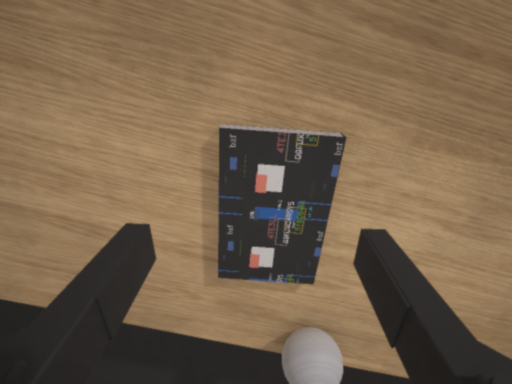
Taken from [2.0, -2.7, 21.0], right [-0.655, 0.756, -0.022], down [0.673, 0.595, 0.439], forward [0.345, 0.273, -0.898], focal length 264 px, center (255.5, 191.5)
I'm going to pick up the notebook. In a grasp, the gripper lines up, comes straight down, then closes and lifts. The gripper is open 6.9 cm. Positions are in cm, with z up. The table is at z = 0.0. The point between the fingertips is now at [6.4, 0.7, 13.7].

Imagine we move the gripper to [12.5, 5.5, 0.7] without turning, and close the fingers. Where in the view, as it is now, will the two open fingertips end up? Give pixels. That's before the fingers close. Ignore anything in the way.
[215, 224] and [291, 226]

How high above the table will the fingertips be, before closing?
0.7 cm

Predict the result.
A finger hits the notebook on the way in.

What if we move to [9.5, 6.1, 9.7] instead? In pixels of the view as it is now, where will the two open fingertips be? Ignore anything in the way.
[230, 283] and [351, 287]

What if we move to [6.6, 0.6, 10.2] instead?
[175, 198] and [325, 201]

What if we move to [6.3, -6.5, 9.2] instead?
[45, 80] and [209, 82]

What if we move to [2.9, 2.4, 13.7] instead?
[256, 205] and [479, 210]
